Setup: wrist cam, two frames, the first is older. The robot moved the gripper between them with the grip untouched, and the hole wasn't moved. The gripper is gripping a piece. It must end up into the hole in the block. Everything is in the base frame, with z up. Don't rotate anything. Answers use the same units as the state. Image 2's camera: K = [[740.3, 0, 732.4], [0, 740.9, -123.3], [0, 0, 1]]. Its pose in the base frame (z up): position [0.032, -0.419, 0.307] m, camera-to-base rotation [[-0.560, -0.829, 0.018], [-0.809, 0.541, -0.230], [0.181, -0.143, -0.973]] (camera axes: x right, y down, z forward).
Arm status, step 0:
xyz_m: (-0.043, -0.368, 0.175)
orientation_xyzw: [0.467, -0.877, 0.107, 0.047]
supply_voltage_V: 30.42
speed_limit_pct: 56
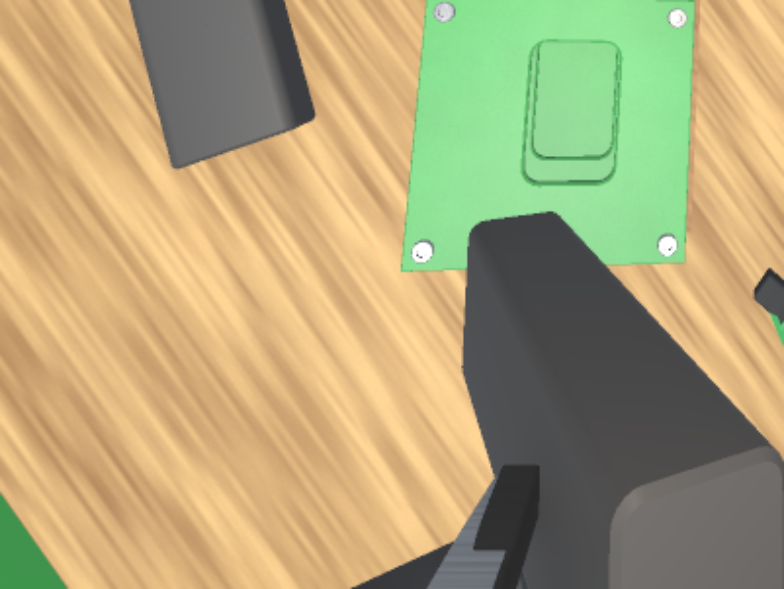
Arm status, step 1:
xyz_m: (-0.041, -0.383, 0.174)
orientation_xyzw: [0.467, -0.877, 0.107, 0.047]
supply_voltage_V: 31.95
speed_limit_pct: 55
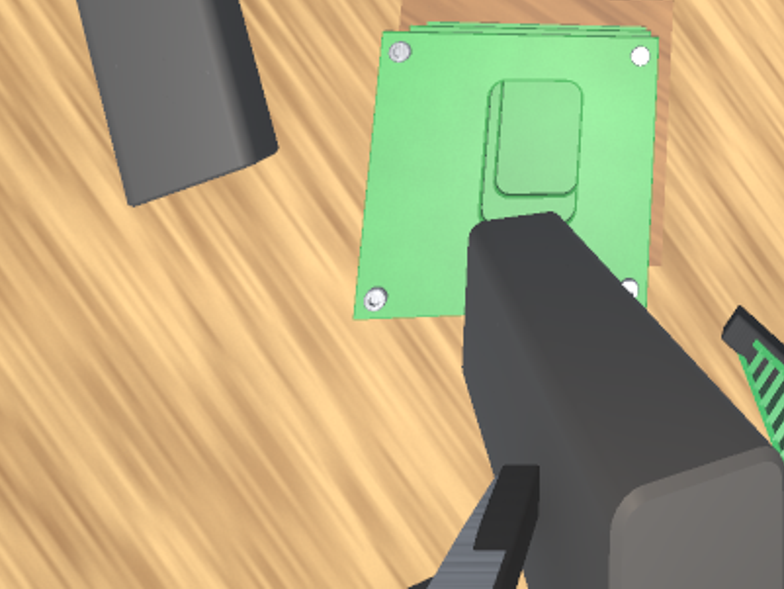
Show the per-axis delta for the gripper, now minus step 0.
(0.002, -0.015, -0.001)

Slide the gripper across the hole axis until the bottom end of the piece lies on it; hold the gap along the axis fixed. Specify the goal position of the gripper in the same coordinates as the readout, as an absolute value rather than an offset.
(-0.015, -0.404, 0.174)
